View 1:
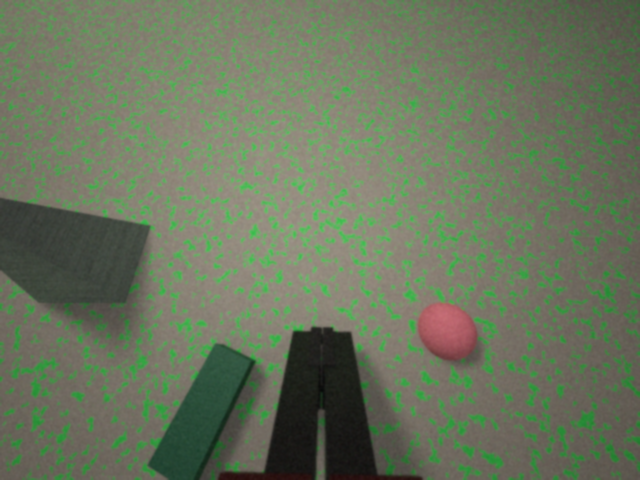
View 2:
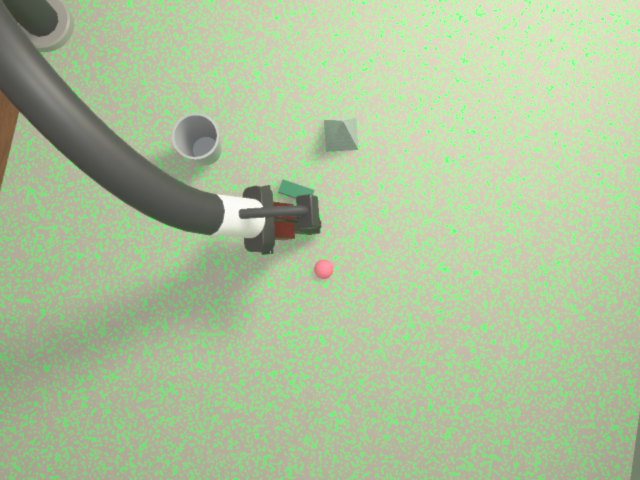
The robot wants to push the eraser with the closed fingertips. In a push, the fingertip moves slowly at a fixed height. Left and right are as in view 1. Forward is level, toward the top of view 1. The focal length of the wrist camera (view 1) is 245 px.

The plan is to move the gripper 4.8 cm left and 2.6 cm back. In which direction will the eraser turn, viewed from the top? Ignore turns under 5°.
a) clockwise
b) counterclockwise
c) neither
b
